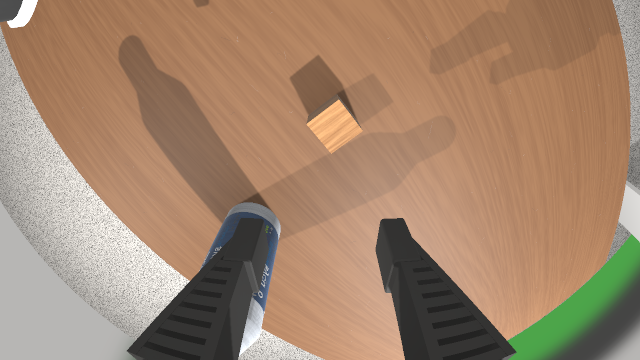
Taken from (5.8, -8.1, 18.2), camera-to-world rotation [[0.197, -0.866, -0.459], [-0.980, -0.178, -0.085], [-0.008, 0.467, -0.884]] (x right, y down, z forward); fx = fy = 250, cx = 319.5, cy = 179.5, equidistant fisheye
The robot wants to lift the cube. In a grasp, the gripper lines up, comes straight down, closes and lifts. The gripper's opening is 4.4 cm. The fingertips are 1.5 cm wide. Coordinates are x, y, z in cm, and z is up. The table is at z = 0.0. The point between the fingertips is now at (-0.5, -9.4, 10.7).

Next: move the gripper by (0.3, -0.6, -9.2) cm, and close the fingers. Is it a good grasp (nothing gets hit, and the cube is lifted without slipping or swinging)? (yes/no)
no

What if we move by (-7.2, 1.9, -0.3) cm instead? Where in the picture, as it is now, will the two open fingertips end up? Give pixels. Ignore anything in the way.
(231, 311) and (303, 316)

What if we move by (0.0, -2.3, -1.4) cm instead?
(323, 223) and (416, 221)

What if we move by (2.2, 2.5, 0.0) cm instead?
(205, 175) and (327, 175)

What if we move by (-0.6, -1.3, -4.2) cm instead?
(303, 198) and (382, 198)

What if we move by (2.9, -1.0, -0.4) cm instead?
(303, 172) and (423, 172)

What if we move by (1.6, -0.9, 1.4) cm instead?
(291, 232) and (425, 229)

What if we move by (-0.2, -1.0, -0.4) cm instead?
(292, 238) and (396, 237)

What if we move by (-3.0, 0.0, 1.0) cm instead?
(259, 298) and (357, 300)
